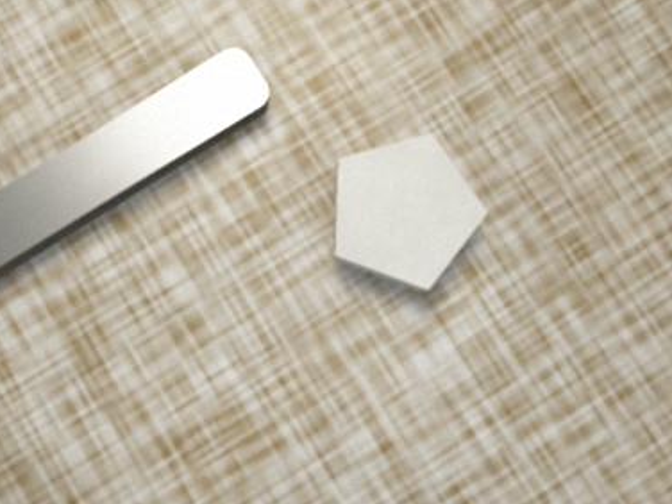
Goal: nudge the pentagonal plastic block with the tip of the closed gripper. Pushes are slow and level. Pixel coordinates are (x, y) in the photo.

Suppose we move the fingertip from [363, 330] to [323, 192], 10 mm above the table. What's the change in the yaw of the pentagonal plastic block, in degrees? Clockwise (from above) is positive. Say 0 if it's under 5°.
40
